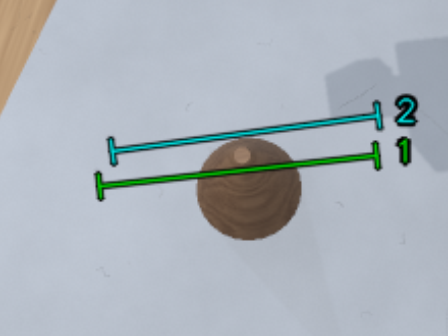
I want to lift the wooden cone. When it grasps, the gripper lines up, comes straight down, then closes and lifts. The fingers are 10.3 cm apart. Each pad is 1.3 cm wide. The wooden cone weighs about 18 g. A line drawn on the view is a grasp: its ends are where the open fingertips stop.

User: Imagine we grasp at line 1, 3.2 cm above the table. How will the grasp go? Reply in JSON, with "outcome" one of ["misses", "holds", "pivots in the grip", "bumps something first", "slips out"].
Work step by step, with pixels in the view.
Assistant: Open fingertips: (99, 186) and (376, 155)
Way in: clear.
The fingers overlap it by 2.0 cm from their tips.
Width at the pads: 1.9 cm
Once gripped, the pads press on it about 20° from head-on.
Weight: about 18 g
Center of mass: (247, 180), 0.0 cm horizontally from the middle of where it's gripped
The pads can hold that.
Answer: {"outcome": "holds"}
